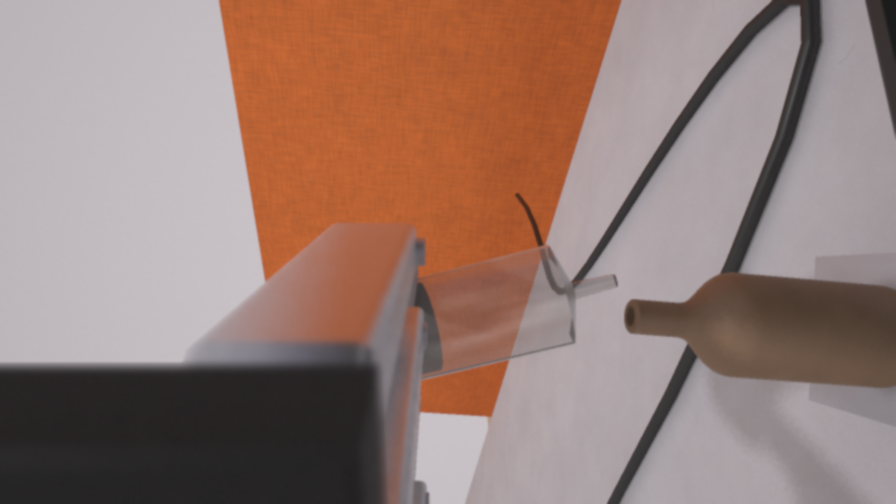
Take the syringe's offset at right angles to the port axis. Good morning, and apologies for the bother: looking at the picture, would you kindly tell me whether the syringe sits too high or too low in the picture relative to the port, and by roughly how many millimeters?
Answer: Too high, by 8 mm

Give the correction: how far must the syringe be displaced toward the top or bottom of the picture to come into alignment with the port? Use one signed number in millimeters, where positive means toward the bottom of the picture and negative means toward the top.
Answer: +8 mm

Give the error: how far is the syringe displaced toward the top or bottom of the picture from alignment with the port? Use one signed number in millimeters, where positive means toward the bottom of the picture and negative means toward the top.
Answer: -8 mm

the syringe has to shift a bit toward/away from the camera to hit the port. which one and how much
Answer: toward, 8 mm

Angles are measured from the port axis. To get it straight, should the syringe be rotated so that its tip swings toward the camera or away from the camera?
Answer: Away from the camera

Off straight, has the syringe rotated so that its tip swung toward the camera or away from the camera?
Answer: Toward the camera

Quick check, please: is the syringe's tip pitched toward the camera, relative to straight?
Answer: Yes

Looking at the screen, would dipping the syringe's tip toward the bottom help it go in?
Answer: Yes
